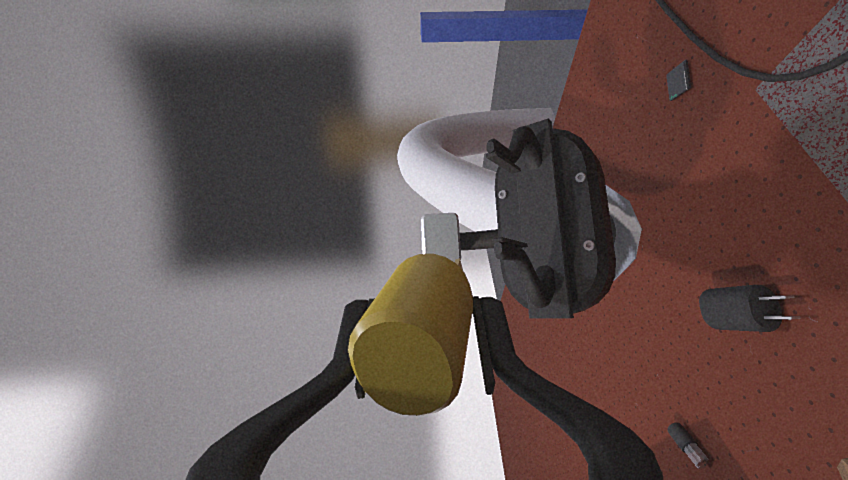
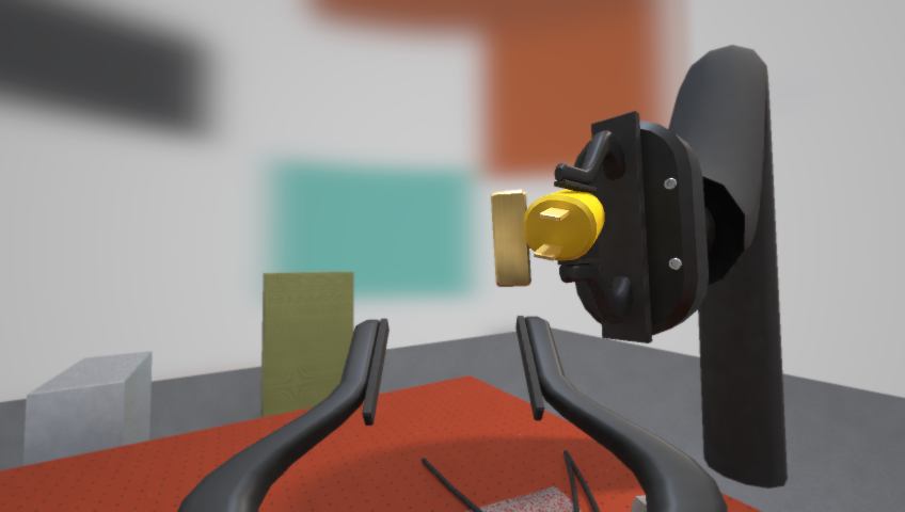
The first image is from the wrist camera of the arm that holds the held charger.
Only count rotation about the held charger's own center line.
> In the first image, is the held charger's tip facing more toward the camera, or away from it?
Away
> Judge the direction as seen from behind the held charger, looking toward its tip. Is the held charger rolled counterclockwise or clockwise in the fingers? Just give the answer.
Counterclockwise
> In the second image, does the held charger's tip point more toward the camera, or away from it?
Toward
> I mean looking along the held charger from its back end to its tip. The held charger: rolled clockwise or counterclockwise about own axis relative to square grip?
Counterclockwise
